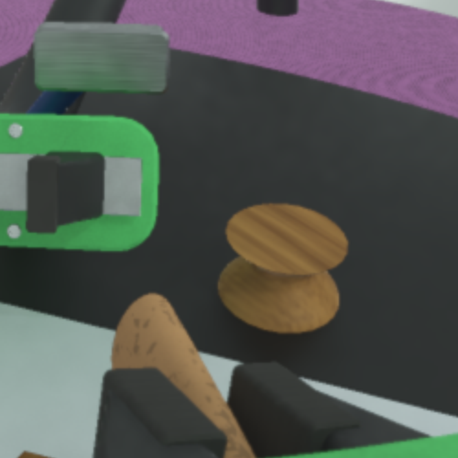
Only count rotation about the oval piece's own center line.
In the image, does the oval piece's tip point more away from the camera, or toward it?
away

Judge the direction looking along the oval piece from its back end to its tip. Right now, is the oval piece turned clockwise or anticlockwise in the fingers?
anticlockwise

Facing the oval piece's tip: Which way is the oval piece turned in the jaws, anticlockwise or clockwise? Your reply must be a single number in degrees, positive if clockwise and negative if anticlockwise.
6.9
